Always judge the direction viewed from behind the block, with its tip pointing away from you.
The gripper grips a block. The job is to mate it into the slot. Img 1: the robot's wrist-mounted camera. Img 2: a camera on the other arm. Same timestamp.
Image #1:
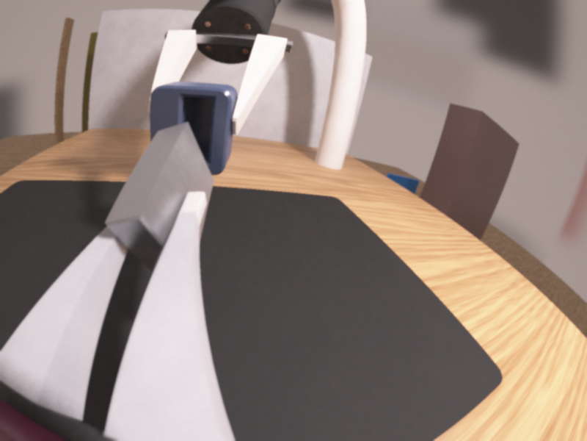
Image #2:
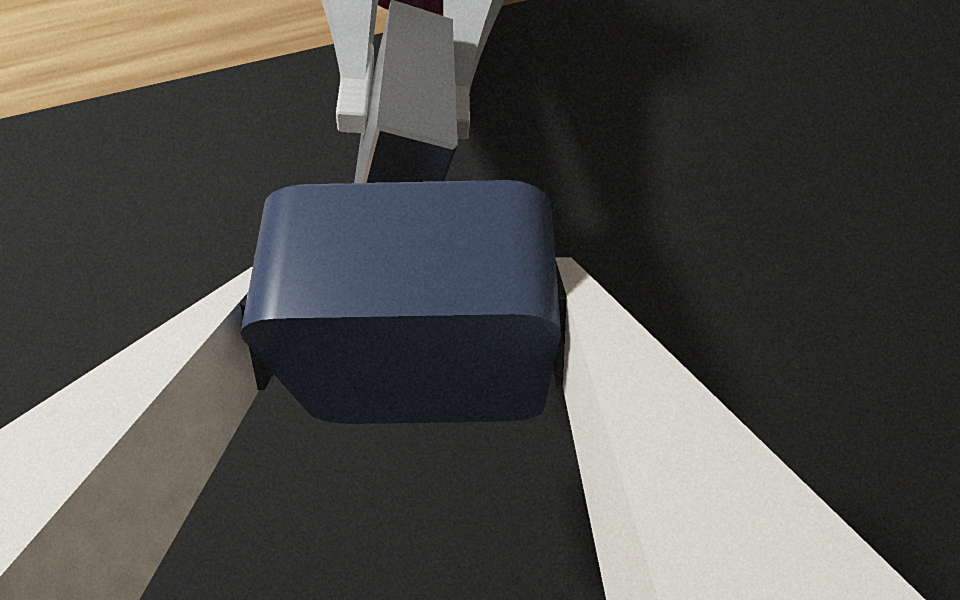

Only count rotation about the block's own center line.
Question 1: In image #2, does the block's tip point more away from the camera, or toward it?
toward
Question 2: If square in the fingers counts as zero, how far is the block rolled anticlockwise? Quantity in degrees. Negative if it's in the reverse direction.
+13
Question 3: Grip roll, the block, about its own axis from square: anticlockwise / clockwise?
anticlockwise
